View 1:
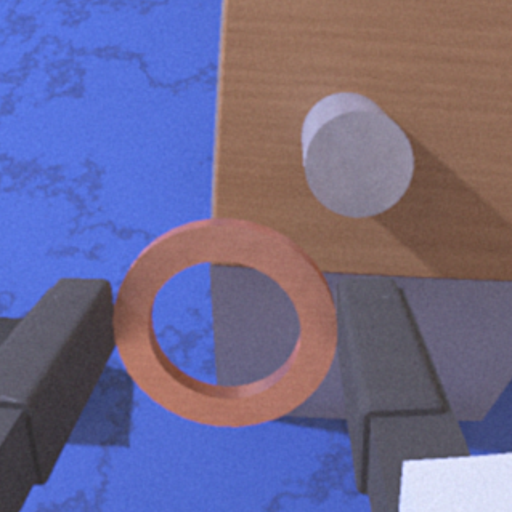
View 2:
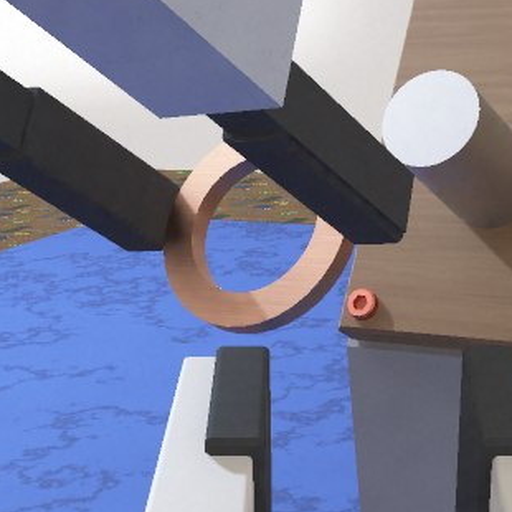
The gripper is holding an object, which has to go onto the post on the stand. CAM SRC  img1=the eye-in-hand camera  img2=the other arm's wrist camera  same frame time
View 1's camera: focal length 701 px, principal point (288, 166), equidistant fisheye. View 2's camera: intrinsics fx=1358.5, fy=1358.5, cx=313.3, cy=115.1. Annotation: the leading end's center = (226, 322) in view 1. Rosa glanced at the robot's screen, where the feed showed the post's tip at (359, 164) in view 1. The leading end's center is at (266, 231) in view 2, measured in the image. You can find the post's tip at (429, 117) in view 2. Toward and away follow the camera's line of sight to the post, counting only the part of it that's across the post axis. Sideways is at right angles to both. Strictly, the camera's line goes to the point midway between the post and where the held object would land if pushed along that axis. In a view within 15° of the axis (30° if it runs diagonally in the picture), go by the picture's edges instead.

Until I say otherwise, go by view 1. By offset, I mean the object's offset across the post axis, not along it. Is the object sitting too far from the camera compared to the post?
Yes
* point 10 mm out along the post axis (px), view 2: (407, 94)
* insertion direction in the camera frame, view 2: [0.48, 0.43, 0.76]
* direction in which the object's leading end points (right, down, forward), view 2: [0.49, 0.43, 0.76]
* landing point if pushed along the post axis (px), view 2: (295, 252)
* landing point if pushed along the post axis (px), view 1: (230, 298)
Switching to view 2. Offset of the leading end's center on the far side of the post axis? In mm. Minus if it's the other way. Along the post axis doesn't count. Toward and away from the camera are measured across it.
+3.3
